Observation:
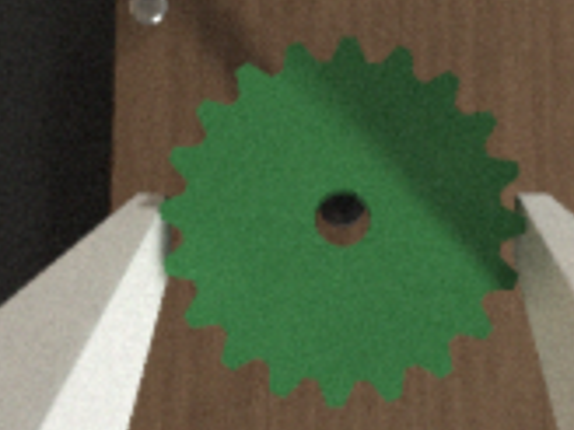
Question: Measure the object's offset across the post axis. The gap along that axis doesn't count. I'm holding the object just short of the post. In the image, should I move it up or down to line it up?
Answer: up
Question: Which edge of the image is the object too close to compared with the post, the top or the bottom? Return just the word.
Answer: bottom
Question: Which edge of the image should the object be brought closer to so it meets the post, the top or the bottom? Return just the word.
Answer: top
